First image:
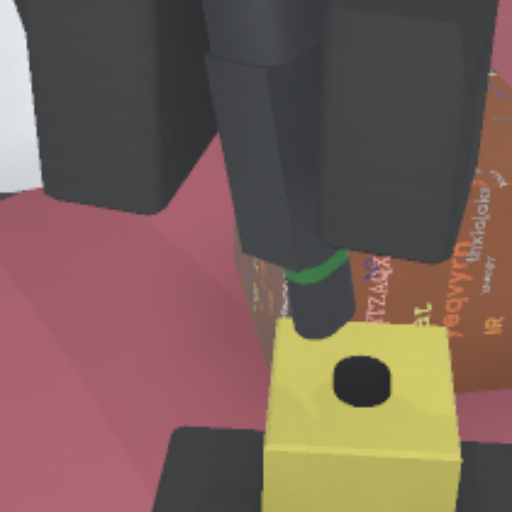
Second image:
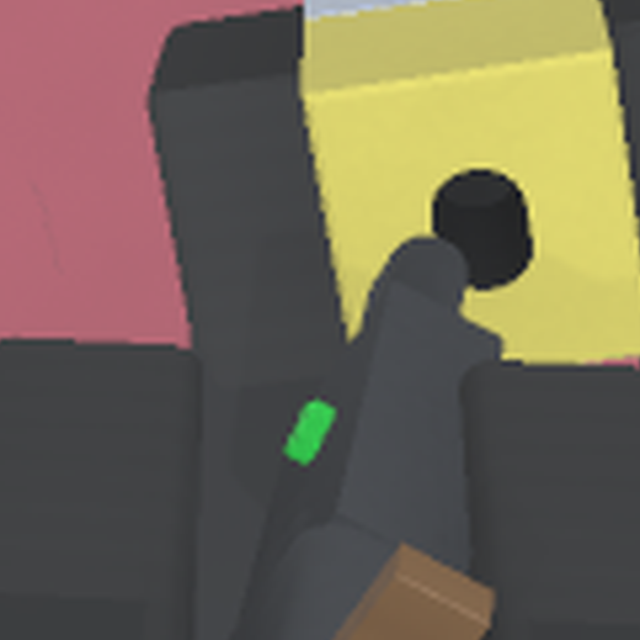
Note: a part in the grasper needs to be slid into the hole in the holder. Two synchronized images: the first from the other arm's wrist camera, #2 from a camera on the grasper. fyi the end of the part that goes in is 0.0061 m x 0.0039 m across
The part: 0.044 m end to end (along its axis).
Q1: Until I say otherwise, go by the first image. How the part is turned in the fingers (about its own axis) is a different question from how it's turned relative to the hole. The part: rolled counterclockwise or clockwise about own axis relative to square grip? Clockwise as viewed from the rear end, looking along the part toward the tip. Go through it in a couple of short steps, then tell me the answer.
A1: Across its tip, its midline runs from (307, 312) to (343, 326)
Square in the fingers, that would run from (303, 318) to (348, 320)
So it's rolled about 25° clockwise
Answer: clockwise
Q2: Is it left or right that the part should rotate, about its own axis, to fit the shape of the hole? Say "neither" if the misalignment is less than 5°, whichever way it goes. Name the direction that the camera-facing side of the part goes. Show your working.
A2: Across its tip, its midline runs from (307, 312) to (343, 326)
Matched to the hole, that would run from (302, 321) to (348, 317)
So it's rolled about 37° left
Answer: right
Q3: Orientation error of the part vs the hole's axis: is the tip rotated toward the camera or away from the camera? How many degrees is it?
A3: 2° away
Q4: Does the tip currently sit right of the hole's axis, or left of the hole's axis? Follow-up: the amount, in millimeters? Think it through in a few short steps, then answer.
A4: Tip at (325, 319), hole at (362, 380)
Gap along the axis ≈ 5.8 mm
Pushed straight in, it lands at (322, 373)
Its miss has a component of 39.7 px left
Scale that way ≈ 11.6 px/mm
Offset = 39.7 / 11.6 = 3.4 mm
Answer: 3.4 mm left
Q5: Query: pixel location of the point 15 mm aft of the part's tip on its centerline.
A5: (302, 165)
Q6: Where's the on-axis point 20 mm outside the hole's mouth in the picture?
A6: (377, 176)
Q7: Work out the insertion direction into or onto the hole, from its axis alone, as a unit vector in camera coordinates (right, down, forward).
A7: [-0.02, 0.86, 0.52]
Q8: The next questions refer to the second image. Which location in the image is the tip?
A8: (418, 282)
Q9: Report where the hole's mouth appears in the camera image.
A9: (482, 230)
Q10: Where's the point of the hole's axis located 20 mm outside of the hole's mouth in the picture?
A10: (508, 444)
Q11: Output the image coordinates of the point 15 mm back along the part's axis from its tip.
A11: (378, 464)
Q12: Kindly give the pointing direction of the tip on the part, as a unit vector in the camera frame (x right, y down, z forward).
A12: [0.20, -0.40, 0.89]
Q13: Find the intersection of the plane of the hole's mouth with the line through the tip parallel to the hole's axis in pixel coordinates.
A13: (414, 227)
